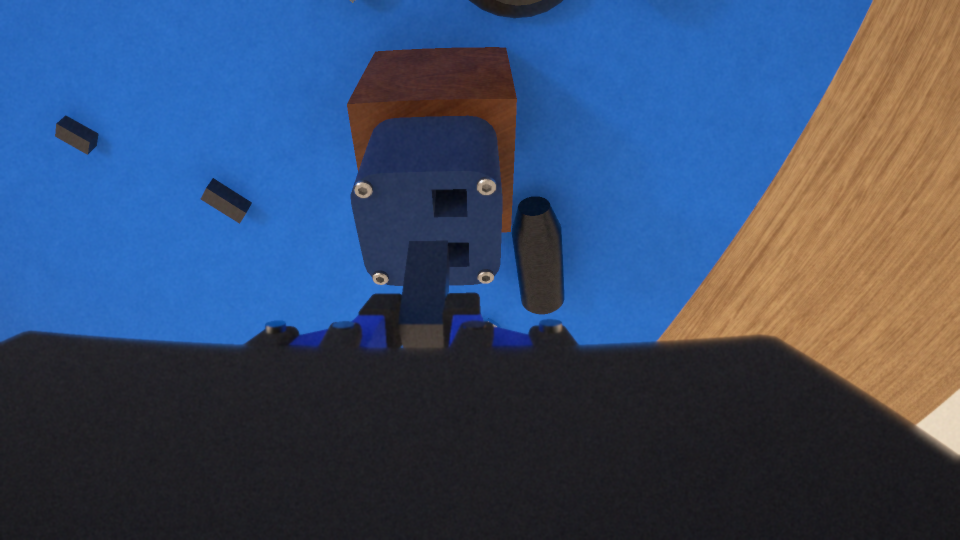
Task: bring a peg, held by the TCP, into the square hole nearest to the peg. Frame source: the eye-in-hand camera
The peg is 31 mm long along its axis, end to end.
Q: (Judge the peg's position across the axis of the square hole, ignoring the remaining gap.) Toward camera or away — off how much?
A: 0.7 mm away from the camera.

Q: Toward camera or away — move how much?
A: 0.7 mm toward the camera.

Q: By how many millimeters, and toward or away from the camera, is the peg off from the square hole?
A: 0.7 mm away from the camera.

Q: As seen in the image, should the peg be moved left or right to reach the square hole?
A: Right

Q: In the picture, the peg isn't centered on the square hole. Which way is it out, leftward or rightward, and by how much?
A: Leftward, 5.1 mm
